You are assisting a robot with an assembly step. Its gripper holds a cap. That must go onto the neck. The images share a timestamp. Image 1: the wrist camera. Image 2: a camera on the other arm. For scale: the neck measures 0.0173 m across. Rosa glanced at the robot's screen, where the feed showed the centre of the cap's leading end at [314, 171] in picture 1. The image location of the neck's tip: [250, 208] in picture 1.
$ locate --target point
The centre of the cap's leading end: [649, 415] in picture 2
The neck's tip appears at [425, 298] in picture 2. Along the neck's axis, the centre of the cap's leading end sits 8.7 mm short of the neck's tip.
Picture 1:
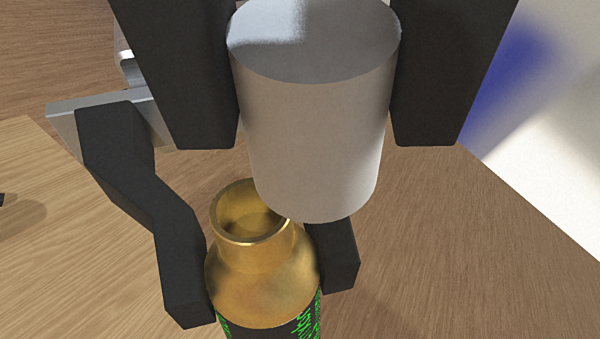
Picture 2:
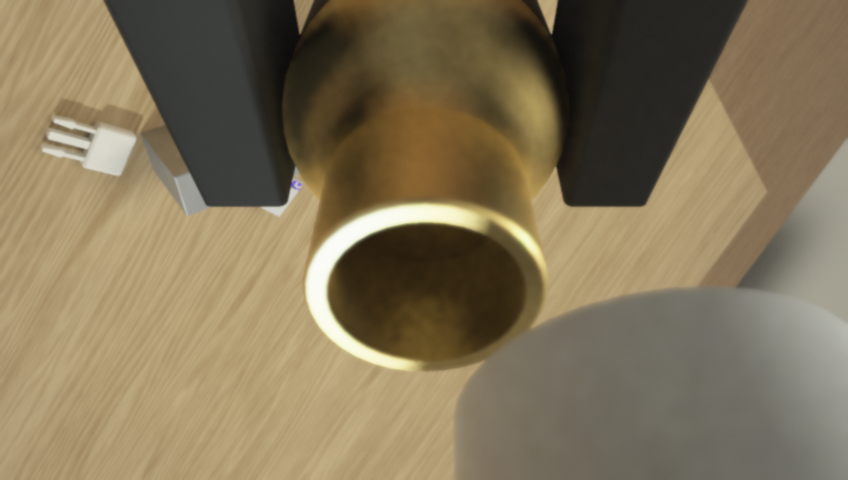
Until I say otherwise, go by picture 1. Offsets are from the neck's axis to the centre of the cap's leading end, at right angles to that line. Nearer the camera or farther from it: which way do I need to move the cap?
Nearer the camera.
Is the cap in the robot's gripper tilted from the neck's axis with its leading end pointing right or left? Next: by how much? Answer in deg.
0°
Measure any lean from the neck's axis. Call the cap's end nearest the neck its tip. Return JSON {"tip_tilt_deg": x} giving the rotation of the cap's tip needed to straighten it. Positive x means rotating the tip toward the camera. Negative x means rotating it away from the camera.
{"tip_tilt_deg": 3}
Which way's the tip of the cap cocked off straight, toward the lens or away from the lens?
Away
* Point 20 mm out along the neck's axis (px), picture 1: [236, 139]
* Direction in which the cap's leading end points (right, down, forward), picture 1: [0.03, 0.64, 0.77]
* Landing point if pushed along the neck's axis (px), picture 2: [615, 309]
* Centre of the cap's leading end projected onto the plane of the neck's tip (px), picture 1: [315, 198]
